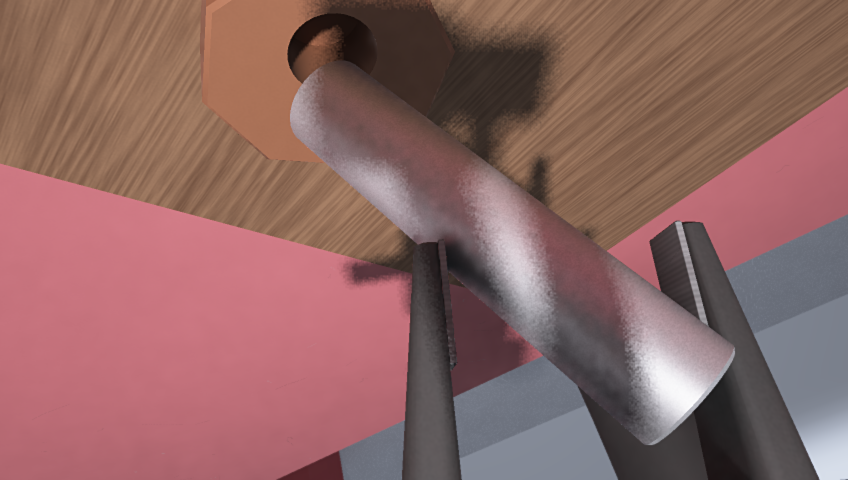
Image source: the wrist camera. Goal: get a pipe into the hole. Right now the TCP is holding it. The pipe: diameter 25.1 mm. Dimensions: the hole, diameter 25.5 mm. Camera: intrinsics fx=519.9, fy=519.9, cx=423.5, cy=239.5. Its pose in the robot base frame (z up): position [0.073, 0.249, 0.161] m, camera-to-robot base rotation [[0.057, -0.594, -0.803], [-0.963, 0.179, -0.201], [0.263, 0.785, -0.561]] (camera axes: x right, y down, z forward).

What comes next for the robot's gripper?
Swing the pipe's back end 28.5 degrees to the left and 5.0 degrees toward the viewer, pivoting on its tip. Shift the pipe 4.6 mm to the right and 3.3 mm toward the viewer. Then slide it straight in.

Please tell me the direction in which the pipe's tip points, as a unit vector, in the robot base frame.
[0.01, 0.48, -0.88]

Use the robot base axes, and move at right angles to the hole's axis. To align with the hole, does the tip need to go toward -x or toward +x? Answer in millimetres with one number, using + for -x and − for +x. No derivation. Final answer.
-3.8

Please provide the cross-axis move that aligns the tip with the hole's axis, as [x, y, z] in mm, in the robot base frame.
[3.8, -4.1, 0.0]

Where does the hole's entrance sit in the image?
x=333, y=55

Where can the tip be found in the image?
x=329, y=104

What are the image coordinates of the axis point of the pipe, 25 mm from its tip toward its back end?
x=391, y=154

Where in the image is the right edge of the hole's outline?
x=377, y=45

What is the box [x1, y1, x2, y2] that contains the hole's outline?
[287, 13, 377, 92]

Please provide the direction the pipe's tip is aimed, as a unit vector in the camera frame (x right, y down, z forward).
[-0.70, -0.61, 0.38]

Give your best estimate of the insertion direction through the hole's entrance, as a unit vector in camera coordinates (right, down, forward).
[-0.26, -0.78, 0.56]

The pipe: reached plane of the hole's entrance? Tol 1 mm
No

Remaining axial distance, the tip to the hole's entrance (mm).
15.8 mm

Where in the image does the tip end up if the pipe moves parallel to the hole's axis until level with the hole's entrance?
x=320, y=69

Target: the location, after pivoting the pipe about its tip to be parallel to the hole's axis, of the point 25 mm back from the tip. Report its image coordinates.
x=345, y=169
